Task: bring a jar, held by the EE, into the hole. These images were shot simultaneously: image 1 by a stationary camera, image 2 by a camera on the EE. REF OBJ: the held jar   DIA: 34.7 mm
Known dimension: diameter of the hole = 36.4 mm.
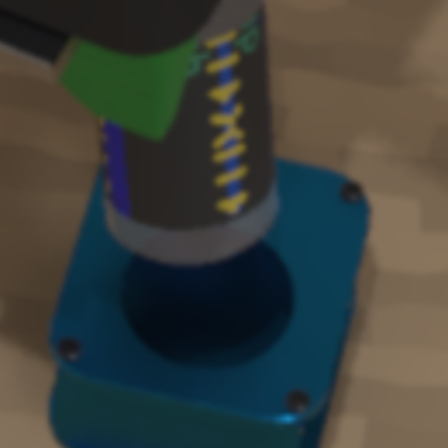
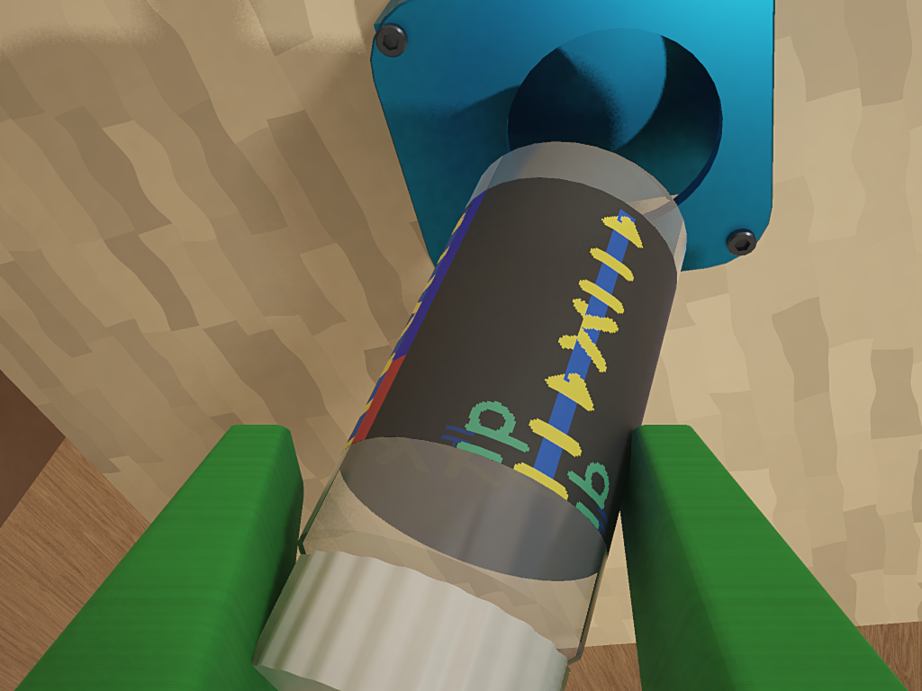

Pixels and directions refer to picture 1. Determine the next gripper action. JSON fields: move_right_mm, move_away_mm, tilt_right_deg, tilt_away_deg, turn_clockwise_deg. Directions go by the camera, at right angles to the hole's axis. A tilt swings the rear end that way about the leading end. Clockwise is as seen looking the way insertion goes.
{"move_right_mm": 4.6, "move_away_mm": -7.2, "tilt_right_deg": 8, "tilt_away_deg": -18, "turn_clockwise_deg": 0}
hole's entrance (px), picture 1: x=207, y=294
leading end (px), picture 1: x=192, y=217
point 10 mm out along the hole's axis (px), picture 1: x=210, y=268
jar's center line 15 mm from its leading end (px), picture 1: x=187, y=157
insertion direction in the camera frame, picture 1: [-0.04, 0.48, 0.88]
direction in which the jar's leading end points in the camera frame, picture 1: [0.08, 0.73, 0.68]
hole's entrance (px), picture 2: x=611, y=137
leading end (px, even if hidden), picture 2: x=578, y=222
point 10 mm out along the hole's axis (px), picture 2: x=613, y=164
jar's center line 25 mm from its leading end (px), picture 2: x=533, y=341
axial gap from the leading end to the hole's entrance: 17 mm
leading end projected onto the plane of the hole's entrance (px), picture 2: x=578, y=173
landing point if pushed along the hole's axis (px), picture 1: x=188, y=263
